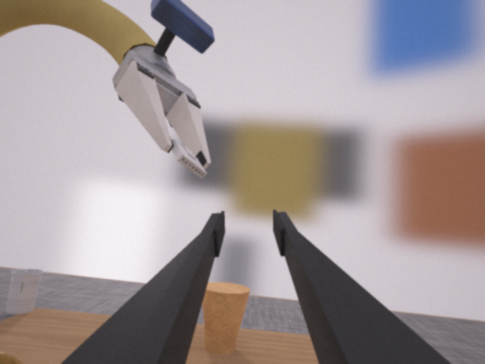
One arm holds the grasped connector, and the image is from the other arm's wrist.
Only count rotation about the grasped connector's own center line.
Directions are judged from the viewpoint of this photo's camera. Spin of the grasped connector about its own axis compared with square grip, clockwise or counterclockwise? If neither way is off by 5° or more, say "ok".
clockwise
